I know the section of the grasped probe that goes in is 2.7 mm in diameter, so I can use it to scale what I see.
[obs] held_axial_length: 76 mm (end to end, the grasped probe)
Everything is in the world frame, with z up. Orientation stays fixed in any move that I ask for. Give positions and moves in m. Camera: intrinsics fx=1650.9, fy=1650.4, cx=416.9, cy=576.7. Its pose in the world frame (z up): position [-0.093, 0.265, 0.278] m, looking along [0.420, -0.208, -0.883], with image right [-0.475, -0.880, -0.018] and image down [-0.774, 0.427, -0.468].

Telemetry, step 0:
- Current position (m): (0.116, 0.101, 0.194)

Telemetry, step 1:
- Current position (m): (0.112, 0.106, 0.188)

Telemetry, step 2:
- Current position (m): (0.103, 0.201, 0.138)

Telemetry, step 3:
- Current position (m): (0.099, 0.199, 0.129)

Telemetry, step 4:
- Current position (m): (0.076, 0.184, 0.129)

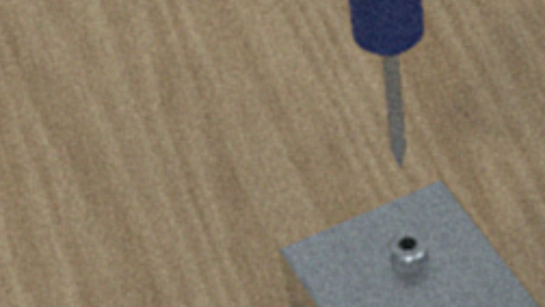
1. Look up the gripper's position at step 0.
(0.116, 0.101, 0.194)

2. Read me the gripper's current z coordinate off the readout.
0.129
